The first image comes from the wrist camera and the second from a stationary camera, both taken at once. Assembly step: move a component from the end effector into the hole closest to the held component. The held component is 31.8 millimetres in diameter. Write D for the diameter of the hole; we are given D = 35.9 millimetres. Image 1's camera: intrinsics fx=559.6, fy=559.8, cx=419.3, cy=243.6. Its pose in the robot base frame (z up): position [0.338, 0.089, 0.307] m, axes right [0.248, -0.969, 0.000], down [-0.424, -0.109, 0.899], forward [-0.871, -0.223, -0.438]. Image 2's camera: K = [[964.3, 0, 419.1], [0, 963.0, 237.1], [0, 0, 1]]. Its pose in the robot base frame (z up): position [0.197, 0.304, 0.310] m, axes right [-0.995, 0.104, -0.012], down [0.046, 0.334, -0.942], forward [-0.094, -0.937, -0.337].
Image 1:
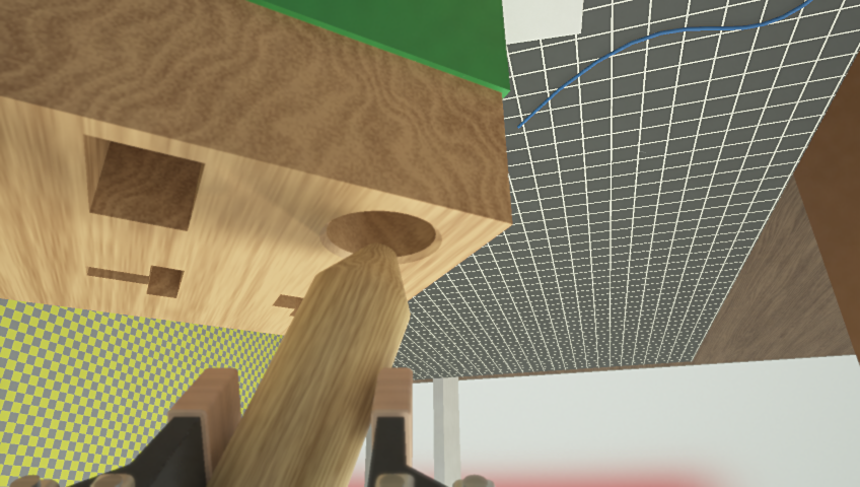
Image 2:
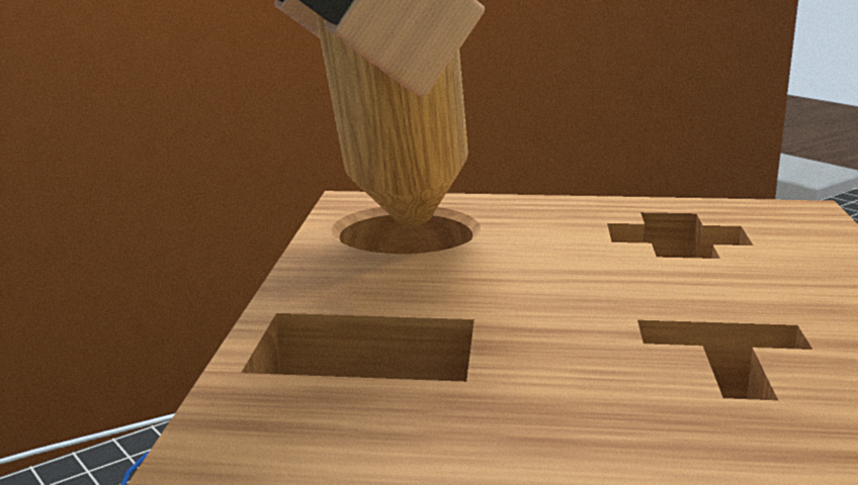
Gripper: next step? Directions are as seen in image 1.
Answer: Tilt the component's tail end 18.0° to the right and 11.1° further from the camera, pivoting on its leading end. Shift the component 2 mm nearer to the camera. Then guide it straight in.
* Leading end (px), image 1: [381, 253]
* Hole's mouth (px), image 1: [381, 240]
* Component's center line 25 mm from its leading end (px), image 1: [353, 316]
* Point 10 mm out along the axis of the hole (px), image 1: [380, 268]
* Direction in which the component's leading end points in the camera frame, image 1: [0.29, -0.75, 0.59]
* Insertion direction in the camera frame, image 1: [0.00, -0.90, 0.44]
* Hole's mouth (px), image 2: [406, 227]
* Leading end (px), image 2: [413, 213]
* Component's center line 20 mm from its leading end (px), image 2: [405, 152]
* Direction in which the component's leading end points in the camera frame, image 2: [0.10, 0.76, 0.64]
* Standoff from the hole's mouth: 4 mm
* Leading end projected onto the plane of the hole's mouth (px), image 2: [413, 226]
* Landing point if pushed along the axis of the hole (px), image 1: [382, 243]

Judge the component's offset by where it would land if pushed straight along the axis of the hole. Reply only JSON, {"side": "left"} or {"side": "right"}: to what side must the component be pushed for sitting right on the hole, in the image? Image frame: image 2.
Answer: {"side": "left"}

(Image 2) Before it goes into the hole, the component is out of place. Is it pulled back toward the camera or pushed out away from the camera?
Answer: Pushed out

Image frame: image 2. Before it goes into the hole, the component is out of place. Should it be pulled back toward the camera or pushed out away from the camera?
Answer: Pulled back
